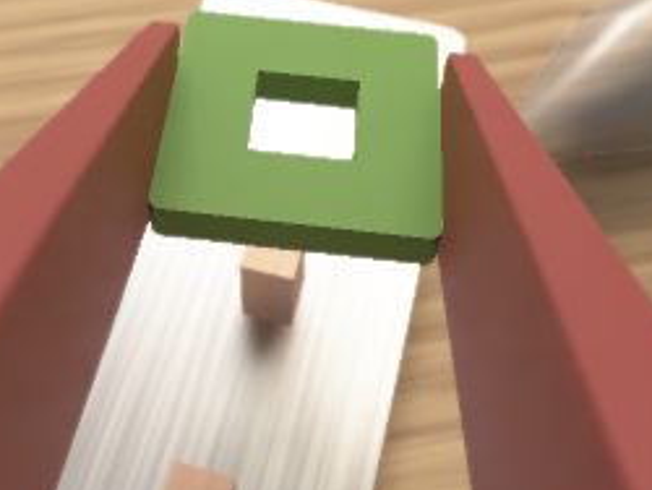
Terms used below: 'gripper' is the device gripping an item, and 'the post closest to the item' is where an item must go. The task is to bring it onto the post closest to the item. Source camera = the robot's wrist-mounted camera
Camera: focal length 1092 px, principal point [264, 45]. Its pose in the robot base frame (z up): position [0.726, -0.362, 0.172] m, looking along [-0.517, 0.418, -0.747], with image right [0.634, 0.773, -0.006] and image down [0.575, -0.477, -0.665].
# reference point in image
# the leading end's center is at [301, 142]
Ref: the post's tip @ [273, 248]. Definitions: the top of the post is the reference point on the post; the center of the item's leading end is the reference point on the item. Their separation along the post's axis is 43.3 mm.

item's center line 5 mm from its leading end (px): [304, 115]
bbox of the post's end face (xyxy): [238, 219, 306, 278]
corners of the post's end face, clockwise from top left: [254, 219], [306, 232], [292, 278], [238, 265]
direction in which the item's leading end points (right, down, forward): [-0.05, 0.71, 0.70]
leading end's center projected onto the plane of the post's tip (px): [296, 314]
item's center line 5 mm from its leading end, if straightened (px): [302, 117]

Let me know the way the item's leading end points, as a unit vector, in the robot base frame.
[0.02, -0.08, -1.00]

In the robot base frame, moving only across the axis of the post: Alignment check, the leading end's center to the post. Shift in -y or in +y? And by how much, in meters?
+y, 0.0047 m

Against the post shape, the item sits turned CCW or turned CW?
CCW

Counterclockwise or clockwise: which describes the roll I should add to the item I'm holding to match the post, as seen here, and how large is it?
Clockwise, 10°.

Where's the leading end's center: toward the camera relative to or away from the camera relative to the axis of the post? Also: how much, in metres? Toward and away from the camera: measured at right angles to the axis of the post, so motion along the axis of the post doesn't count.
toward, 0.0114 m

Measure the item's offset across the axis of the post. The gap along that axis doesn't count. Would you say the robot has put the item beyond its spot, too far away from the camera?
No

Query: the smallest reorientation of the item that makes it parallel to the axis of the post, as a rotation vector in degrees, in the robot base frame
[5, 1, 0]

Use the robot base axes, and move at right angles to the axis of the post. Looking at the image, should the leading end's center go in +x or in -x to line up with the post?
-x

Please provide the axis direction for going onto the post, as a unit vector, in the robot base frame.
[0.00, 0.00, -1.00]

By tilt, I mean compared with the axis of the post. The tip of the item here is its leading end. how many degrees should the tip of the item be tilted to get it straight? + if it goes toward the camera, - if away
-4°

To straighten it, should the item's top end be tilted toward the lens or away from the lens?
Toward the lens, 4 degrees.
